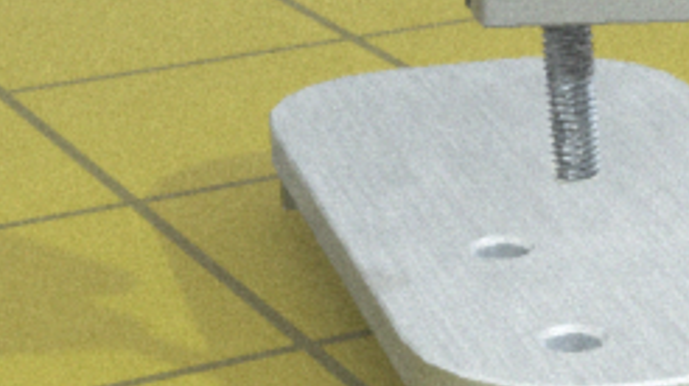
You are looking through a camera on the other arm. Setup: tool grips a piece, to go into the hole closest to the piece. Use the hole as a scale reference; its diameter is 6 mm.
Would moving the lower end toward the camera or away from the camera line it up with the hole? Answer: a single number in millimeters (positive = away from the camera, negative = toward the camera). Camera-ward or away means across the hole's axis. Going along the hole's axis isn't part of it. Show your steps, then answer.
Lower end at (576, 177), hole at (572, 338)
Gap along the axis ≈ 16.7 mm
Pushed straight in, it lands at (579, 337)
Its miss has a component of 0.8 px away from the camera
Scale that way ≈ 3.8 px/mm
Offset = 0.8 / 3.8 = 0.2 mm
Final answer: -0.2
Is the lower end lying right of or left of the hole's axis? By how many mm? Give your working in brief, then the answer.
Lower end at (576, 177), hole at (572, 338)
Gap along the axis ≈ 16.7 mm
Pushed straight in, it lands at (579, 337)
Its miss has a component of 6.9 px right
Scale that way ≈ 10.03 px/mm
Offset = 6.9 / 10.03 = 0.7 mm
Final answer: right, 0.7 mm
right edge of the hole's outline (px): (602, 337)
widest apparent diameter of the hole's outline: 59 px
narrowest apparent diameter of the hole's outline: 23 px
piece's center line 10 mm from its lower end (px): (569, 76)
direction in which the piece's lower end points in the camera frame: [0.06, 0.91, 0.41]
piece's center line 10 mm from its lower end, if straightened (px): (574, 77)
